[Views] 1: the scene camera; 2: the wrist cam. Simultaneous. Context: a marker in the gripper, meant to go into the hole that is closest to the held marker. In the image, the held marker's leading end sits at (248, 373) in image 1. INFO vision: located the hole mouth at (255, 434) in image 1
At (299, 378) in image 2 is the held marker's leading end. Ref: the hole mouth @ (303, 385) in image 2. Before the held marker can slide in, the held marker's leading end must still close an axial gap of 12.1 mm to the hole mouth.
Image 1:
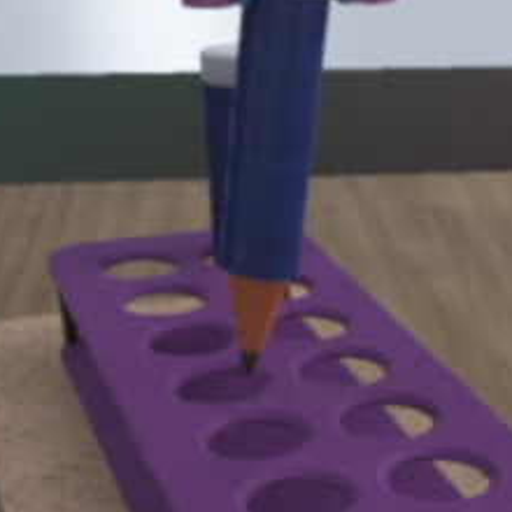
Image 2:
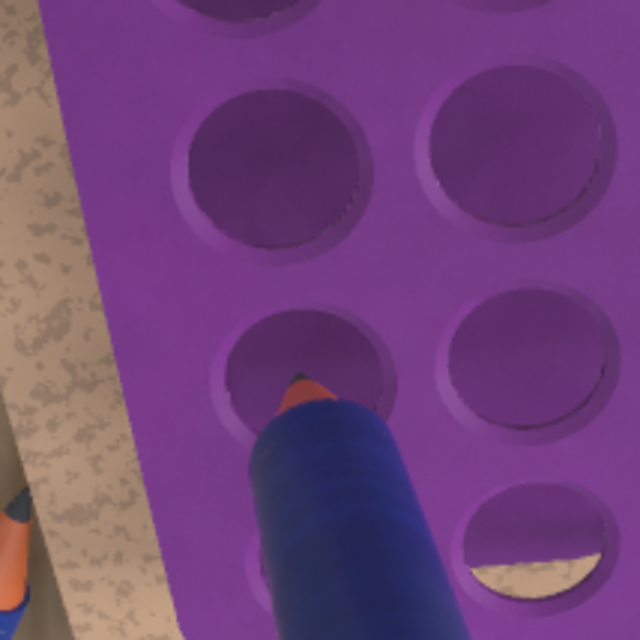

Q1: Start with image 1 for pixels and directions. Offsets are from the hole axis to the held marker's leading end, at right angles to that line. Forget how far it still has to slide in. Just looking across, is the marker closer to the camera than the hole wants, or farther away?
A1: farther away
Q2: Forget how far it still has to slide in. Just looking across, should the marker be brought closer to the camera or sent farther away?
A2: closer
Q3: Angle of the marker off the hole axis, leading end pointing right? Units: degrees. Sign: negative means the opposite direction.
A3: -9
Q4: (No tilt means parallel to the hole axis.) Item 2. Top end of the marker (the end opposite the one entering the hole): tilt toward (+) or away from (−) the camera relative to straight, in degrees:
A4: -3°
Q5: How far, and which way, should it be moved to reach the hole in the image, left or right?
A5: 1.0 mm right
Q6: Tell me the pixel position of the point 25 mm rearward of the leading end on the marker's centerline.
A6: (258, 268)
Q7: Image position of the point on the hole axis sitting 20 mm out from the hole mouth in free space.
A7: (251, 353)
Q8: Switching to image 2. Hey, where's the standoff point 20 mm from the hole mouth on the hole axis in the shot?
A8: (298, 454)
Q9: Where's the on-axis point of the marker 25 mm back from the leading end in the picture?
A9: (324, 467)
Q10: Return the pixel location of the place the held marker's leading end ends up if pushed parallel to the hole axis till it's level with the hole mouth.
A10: (302, 340)
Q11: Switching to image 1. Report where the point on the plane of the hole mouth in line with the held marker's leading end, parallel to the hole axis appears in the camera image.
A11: (250, 421)
